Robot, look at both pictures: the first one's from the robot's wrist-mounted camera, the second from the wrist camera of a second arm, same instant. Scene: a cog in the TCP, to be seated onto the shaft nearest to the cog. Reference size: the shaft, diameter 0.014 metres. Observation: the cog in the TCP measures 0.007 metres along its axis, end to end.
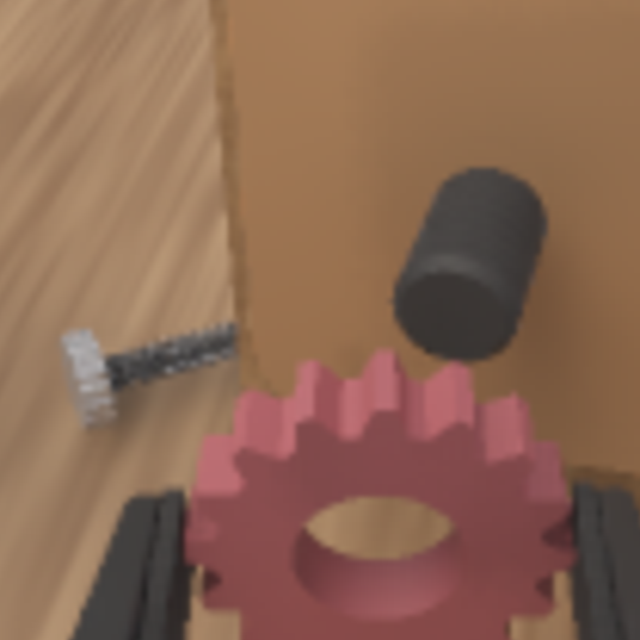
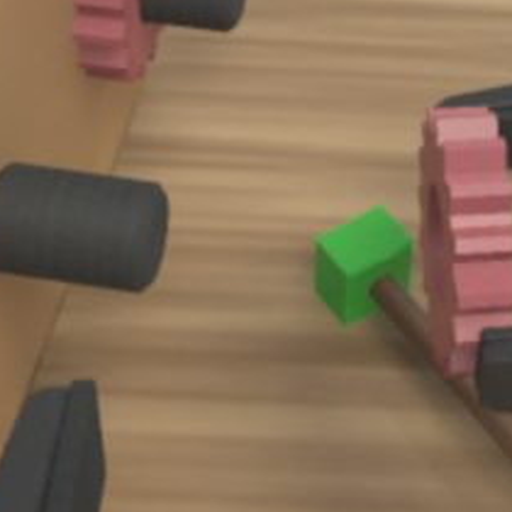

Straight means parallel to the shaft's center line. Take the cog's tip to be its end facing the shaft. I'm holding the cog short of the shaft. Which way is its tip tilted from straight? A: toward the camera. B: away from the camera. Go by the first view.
B
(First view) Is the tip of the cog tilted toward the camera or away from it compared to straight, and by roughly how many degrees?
Away from the camera, 4.3°
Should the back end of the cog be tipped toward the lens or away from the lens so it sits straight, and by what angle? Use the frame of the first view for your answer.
Away from the lens, 4.3°
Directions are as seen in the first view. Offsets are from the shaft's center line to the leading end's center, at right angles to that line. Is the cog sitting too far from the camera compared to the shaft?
No
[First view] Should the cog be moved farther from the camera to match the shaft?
Yes
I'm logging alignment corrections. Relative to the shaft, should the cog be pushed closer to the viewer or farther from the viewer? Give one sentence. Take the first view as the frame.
It should be pushed farther from the viewer.
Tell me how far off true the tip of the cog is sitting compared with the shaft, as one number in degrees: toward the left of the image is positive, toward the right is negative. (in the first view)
14.2°
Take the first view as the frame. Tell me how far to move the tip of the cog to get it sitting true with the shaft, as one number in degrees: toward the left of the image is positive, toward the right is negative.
-14.2°
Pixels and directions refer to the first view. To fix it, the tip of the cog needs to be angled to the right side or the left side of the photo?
It needs to be angled to the right side.
